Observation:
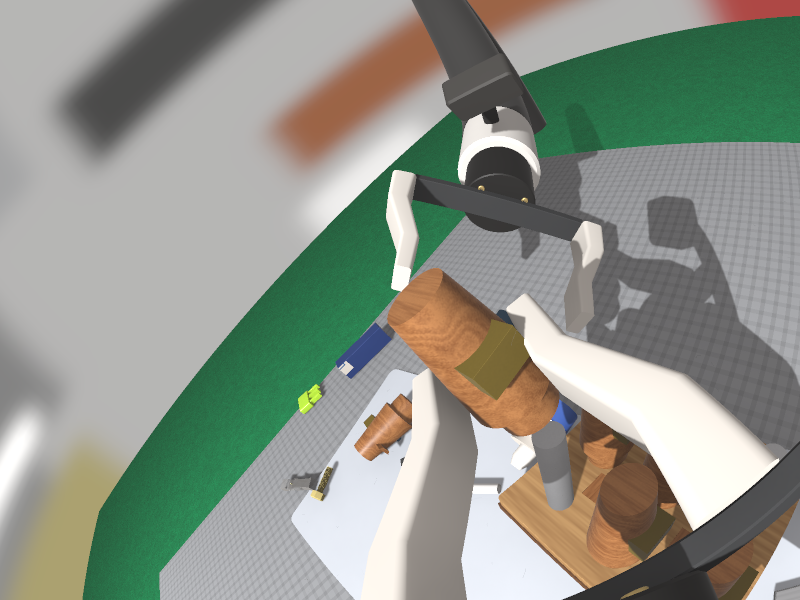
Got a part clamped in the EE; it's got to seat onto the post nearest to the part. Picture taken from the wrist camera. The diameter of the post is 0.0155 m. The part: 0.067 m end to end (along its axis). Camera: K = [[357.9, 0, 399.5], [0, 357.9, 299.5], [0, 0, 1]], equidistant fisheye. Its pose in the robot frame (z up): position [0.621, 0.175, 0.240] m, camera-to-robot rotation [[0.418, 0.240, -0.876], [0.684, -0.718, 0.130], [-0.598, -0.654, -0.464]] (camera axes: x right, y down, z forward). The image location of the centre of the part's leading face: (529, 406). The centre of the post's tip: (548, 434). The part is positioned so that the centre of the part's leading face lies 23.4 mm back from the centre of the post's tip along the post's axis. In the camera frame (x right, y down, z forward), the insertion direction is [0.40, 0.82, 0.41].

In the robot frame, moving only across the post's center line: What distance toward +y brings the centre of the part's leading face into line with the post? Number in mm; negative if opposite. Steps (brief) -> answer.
Move to the right ≈ 4.7 mm, along [0.55, 0.81, -0.22]
Move further from the camera ≈ 1.5 mm, along [-0.83, 0.53, -0.14]
y: 4.7 × 0.81 + 1.5 × 0.53 = 4.6 mm
=> 4.6
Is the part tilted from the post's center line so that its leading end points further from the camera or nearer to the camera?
further
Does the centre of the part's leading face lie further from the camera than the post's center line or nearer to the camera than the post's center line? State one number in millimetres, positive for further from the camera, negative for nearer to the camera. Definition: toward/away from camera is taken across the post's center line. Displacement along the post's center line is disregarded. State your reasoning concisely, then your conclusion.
Leading end at (529, 406), post at (548, 434)
Gap along the axis ≈ 23.4 mm
Pushed straight on, it lands at (538, 439)
Its miss has a component of 2.6 px nearer to the camera
Scale that way ≈ 1.78 px/mm
Offset = 2.6 / 1.78 = 1.5 mm
=> -1.5
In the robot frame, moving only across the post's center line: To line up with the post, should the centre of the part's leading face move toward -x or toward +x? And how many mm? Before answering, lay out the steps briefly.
Move to the right ≈ 4.7 mm, along [0.55, 0.81, -0.22]
Move further from the camera ≈ 1.5 mm, along [-0.83, 0.53, -0.14]
x: 4.7 × 0.55 + 1.5 × -0.83 = 1.3 mm
=> 1.3 mm +x
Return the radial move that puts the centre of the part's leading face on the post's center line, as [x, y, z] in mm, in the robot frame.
[1.3, 4.5, -1.2]
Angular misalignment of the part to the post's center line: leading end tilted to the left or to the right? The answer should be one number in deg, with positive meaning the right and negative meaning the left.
20
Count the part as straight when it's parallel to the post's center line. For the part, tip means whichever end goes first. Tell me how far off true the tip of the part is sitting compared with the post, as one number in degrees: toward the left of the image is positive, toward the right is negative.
-20°
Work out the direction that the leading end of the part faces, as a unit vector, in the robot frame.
[0.15, 0.06, -0.99]
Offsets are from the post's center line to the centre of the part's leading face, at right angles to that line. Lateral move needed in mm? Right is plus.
4.7 mm
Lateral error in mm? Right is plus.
-4.7 mm
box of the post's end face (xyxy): [531, 420, 565, 449]
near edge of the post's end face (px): (551, 448)
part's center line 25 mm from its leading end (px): (495, 373)
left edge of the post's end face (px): (531, 439)
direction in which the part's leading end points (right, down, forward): [0.69, 0.64, 0.34]
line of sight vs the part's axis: 43°
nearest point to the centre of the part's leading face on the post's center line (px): (540, 400)
